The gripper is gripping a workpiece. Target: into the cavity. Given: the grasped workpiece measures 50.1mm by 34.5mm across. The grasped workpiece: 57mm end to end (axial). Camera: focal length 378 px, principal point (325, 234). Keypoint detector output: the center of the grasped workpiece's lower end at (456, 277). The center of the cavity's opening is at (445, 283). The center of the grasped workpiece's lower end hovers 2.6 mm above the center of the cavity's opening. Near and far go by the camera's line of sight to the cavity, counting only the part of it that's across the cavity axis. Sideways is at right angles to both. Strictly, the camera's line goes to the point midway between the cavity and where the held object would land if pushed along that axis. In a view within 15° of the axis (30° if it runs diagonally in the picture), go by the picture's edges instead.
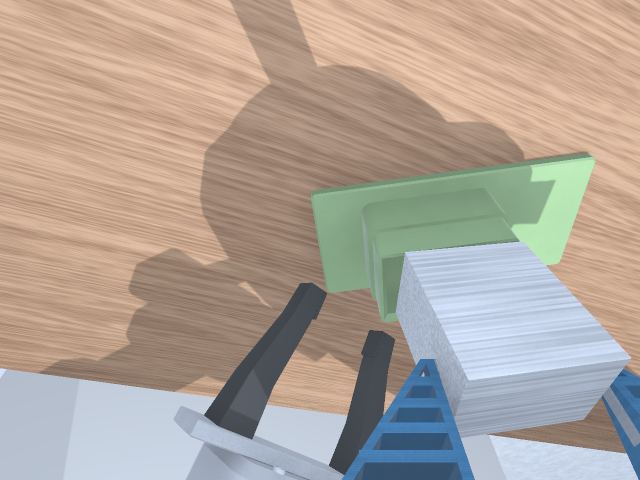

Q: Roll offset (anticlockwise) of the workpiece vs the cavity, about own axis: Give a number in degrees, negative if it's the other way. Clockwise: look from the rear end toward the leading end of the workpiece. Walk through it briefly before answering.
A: Across its leading end, its midline runs from (399, 283) to (510, 272)
Matched to the cavity, that would run from (399, 288) to (512, 267)
So it's rolled about 7° clockwise
=> -7
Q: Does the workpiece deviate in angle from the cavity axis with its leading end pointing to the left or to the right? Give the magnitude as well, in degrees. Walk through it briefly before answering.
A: Leading end at (456, 277)
50 mm back along its center line: (520, 382)
If it were straight, that would be at (507, 385)
The difference has a component of 13.6 px to the right
At about 3.24 px/mm, that's 13.6 / 3.24 = 4.2 mm
Its rear end leans asin(4.2 / 50) = 5° that way, so its leading end points to the left
=> 5 degrees left
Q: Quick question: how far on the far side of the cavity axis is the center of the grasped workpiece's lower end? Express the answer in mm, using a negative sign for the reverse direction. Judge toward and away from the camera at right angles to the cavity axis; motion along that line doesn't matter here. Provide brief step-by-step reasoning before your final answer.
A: Leading end at (456, 277), cavity at (445, 283)
Gap along the axis ≈ 2.6 mm
Pushed straight in, it lands at (454, 273)
Its miss has a component of 6.0 px nearer to the camera
Scale that way ≈ 1.54 px/mm
Offset = 6.0 / 1.54 = 3.9 mm
=> -3.9
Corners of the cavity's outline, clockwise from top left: (386, 261), (510, 245), (497, 303), (388, 317)
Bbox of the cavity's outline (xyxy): [386, 245, 510, 317]
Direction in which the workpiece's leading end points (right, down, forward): [-0.14, -0.59, 0.80]
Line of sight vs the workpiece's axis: 50 degrees
